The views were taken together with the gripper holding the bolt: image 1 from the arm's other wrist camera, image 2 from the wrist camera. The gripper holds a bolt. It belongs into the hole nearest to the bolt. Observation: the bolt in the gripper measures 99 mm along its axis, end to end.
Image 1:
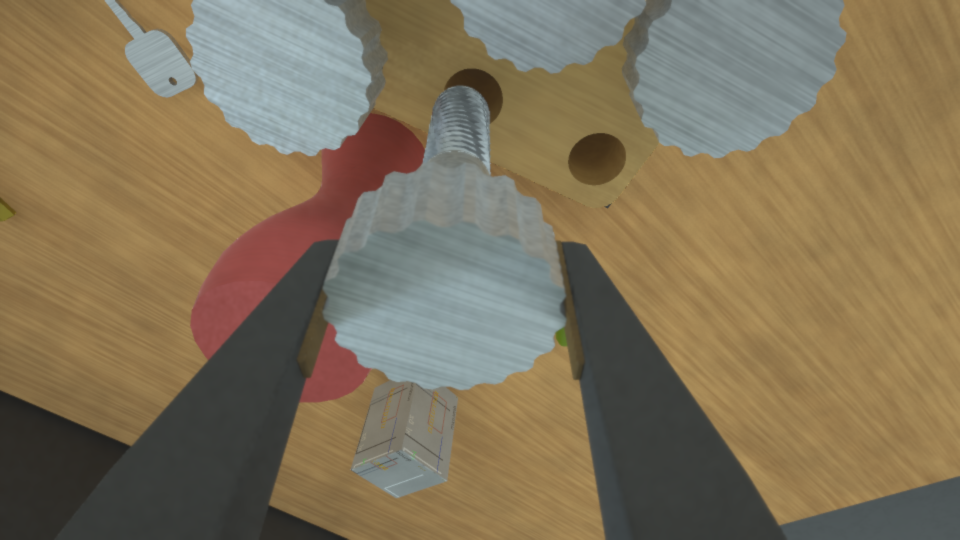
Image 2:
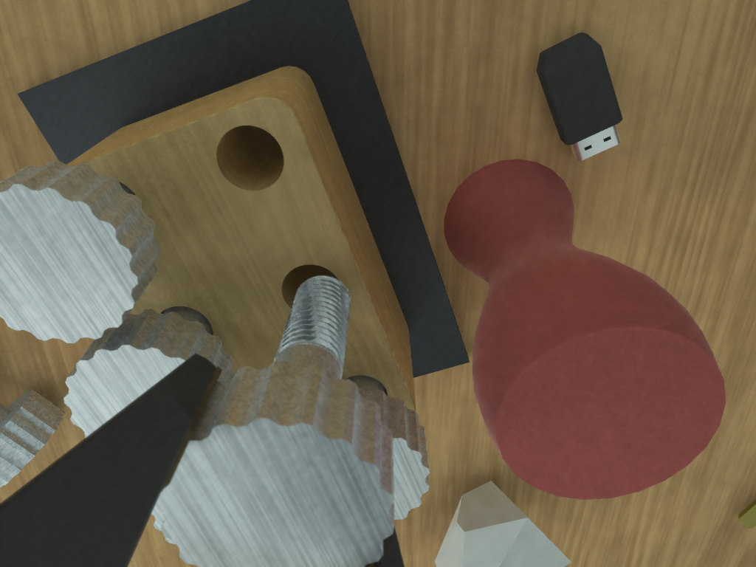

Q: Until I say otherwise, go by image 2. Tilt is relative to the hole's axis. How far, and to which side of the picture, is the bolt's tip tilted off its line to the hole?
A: 2° to the right
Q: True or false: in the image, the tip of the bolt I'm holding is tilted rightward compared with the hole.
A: True
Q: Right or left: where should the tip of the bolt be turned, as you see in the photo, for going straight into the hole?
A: left
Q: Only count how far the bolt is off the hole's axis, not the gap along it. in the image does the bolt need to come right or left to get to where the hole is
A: left
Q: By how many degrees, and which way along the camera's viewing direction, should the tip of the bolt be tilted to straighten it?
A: 4° toward the camera
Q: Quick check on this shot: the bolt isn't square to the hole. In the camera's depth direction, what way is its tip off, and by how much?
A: Away from the camera, 4°
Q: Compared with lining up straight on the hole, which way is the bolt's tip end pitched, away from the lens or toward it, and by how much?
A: Away from the lens, 4°
